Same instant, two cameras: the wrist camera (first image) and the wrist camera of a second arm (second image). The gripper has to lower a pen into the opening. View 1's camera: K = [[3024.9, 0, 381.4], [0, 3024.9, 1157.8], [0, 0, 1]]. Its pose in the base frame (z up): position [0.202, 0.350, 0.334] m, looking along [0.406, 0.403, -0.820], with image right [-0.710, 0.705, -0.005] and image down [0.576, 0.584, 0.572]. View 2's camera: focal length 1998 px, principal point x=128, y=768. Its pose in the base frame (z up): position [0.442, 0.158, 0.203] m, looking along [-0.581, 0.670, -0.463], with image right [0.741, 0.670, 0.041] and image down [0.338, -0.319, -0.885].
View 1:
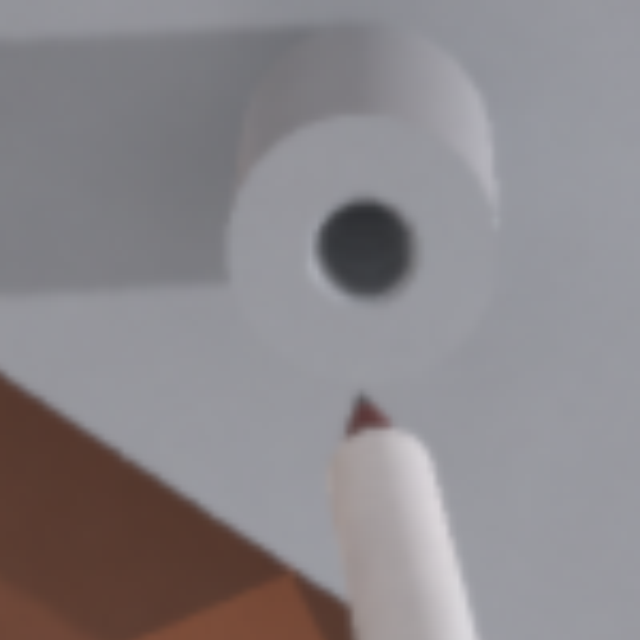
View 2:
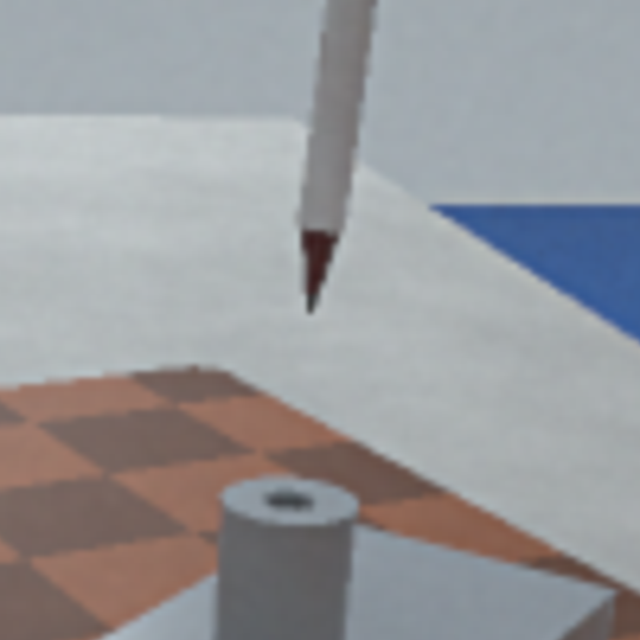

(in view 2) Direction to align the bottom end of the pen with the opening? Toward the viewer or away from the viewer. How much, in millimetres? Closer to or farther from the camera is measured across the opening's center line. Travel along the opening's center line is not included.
0.3 mm toward

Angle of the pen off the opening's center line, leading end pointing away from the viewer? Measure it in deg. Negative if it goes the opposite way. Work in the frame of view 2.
-7

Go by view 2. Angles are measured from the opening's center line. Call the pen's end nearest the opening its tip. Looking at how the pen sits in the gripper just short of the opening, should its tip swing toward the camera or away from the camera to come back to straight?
Its tip should swing 7° away from the camera.

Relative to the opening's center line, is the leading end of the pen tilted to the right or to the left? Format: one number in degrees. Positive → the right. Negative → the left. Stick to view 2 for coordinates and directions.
-3
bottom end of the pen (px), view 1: x=361, y=398
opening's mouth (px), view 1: x=362, y=252
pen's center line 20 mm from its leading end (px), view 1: x=389, y=525
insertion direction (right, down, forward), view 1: [0.00, -0.57, 0.82]
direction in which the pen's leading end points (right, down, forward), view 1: [-0.10, -0.62, 0.78]
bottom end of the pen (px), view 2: x=309, y=314
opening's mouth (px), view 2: x=289, y=500
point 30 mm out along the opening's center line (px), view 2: x=305, y=315
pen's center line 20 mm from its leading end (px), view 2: x=327, y=180
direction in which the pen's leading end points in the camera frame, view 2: [-0.10, 0.93, 0.36]
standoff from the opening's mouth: 30.1 mm
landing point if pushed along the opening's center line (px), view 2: x=294, y=500
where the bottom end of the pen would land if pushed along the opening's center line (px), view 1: x=365, y=261

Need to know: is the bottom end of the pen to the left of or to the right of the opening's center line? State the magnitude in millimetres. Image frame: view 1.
0.2 mm right

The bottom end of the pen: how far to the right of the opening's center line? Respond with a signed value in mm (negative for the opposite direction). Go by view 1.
0.2
